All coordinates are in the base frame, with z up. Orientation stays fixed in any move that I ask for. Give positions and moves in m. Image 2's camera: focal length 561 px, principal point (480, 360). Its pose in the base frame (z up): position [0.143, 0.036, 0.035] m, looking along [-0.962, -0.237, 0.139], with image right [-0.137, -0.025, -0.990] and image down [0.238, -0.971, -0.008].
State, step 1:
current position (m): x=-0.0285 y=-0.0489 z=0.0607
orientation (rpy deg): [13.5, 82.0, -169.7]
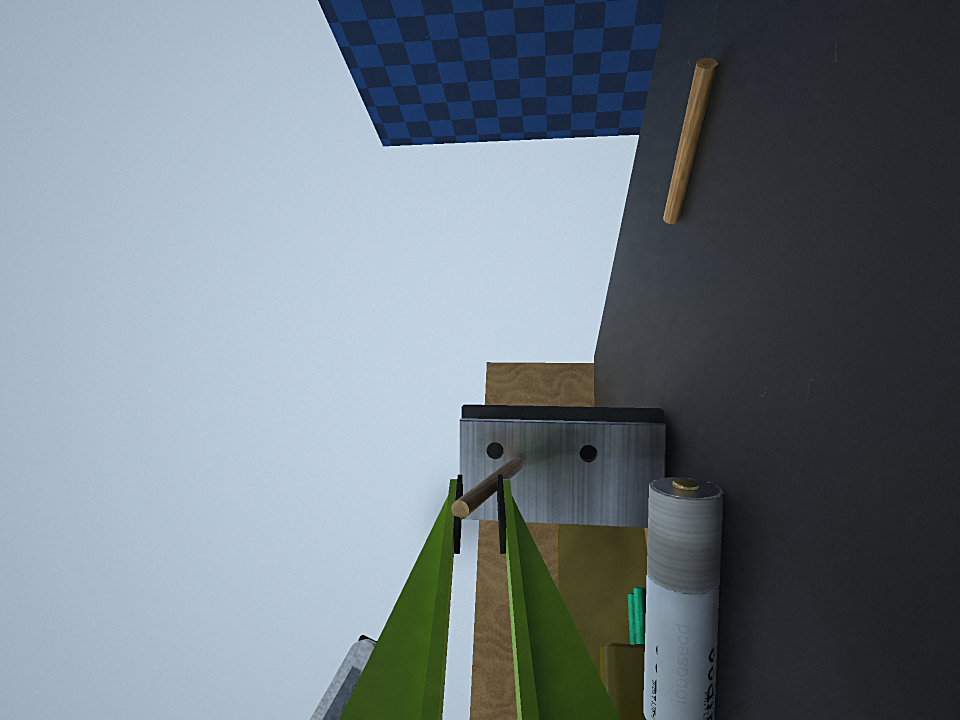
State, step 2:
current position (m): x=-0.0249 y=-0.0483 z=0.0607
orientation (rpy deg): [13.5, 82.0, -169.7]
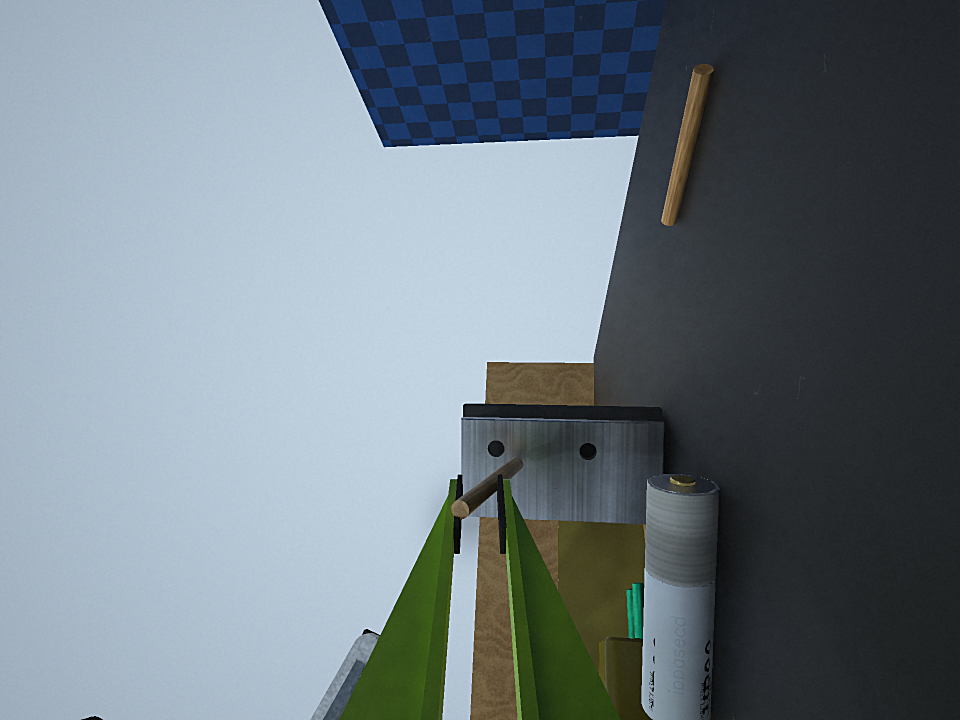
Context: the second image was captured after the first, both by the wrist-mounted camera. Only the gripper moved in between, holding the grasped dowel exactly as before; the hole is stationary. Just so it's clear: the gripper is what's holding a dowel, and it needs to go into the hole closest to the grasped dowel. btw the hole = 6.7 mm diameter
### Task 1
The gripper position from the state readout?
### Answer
x=-0.0249 y=-0.0483 z=0.0607

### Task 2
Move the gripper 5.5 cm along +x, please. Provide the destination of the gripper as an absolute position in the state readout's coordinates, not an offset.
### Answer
x=0.0301 y=-0.0483 z=0.0607
